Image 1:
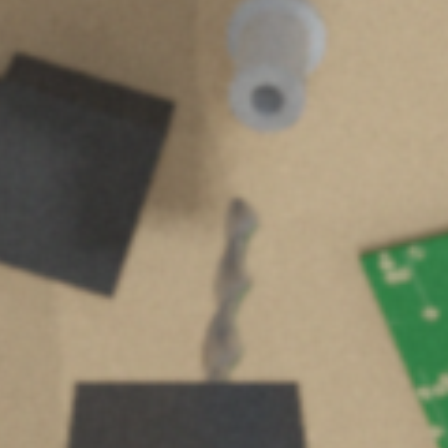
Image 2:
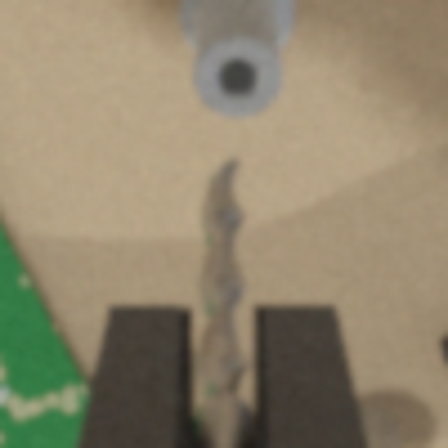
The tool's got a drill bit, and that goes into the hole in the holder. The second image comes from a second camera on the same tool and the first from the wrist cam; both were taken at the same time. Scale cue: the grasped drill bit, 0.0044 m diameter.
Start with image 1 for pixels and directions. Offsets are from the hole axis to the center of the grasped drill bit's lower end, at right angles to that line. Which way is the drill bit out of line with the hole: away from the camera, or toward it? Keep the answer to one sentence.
It is out of line away from the camera.
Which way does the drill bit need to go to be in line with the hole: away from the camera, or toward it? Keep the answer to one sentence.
It needs to go toward the camera.
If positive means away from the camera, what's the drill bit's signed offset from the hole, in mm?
+1.5 mm
